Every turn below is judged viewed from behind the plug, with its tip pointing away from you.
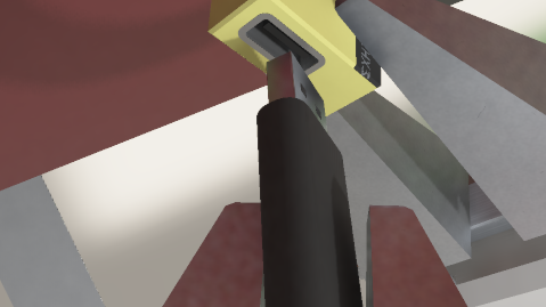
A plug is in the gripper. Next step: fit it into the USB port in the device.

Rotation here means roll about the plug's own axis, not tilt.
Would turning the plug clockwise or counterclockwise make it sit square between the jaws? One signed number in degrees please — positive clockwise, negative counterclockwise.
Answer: 26
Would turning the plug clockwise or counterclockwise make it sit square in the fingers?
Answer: Clockwise
